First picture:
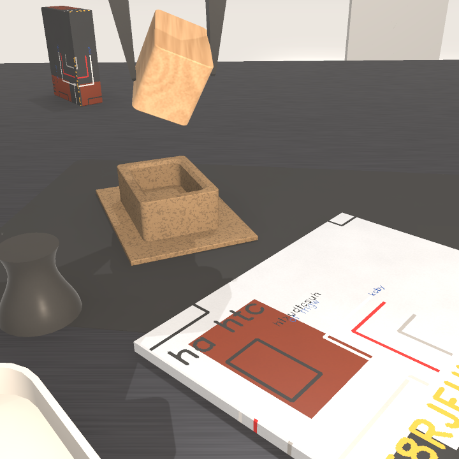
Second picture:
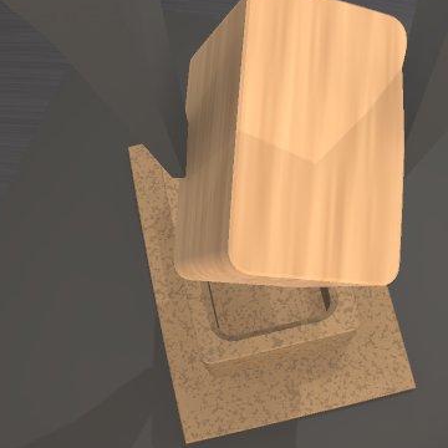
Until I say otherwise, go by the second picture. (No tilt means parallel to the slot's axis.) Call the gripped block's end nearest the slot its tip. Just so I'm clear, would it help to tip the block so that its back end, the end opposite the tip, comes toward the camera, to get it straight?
No
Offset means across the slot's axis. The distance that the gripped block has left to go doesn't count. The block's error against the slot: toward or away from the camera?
Toward
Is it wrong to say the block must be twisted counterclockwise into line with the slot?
No
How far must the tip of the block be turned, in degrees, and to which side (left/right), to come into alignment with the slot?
21 degrees, right
